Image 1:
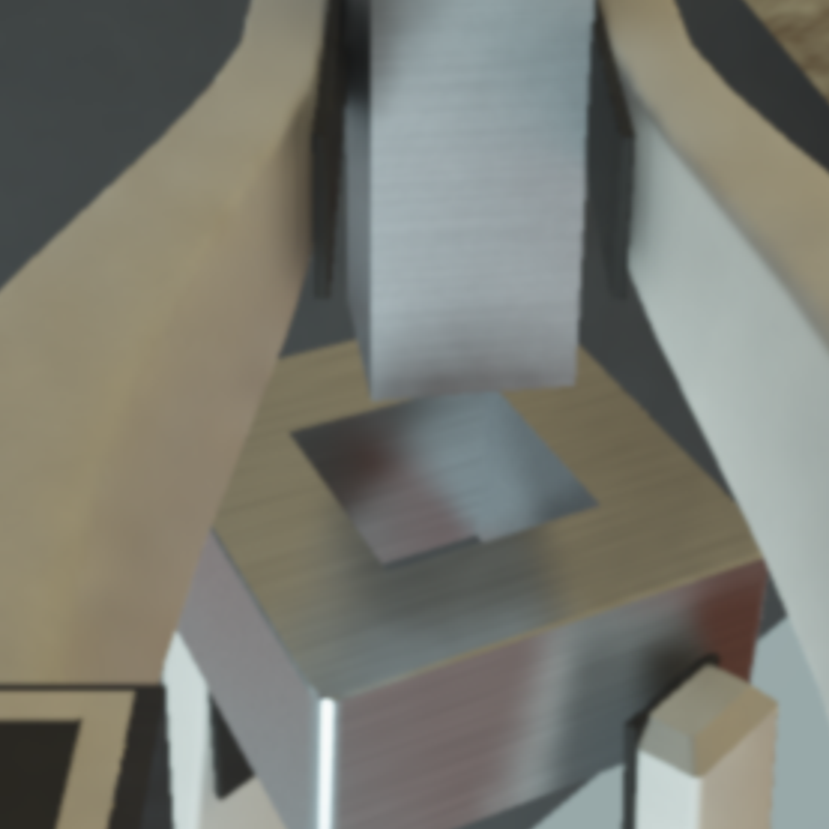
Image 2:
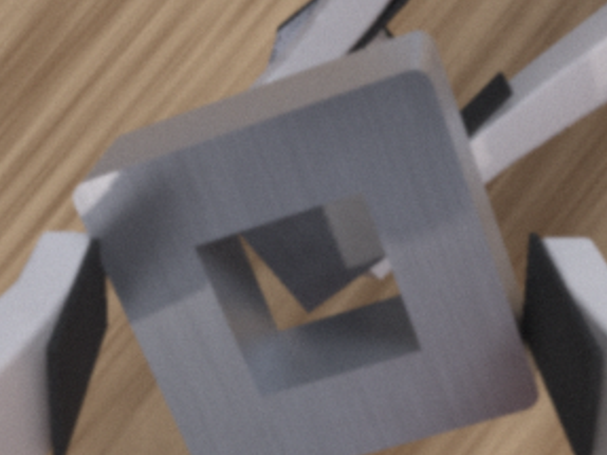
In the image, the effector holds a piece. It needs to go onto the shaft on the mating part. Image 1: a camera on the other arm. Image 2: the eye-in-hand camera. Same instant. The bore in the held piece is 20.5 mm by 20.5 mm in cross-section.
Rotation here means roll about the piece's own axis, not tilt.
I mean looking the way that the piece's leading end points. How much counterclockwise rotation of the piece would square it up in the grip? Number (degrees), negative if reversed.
-22
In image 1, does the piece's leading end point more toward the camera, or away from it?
toward
